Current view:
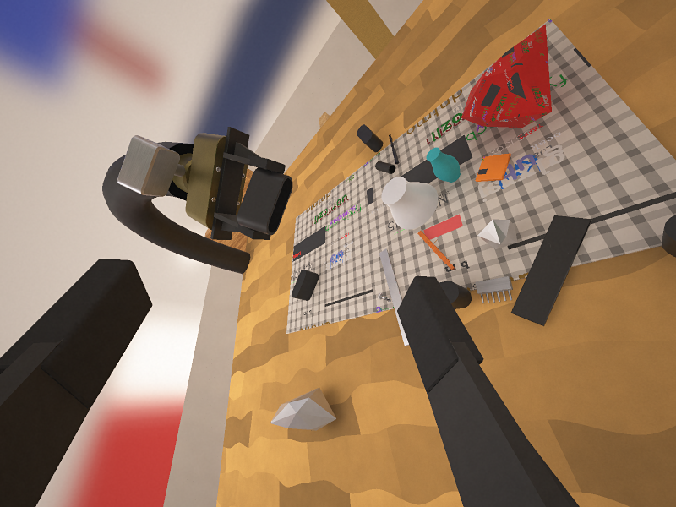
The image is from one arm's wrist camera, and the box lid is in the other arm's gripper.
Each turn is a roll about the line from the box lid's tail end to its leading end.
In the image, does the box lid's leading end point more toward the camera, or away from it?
toward
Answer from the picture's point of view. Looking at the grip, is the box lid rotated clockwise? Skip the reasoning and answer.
yes
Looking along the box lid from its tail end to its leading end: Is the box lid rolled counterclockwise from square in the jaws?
yes
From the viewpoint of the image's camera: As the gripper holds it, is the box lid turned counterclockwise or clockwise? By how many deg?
17 degrees clockwise
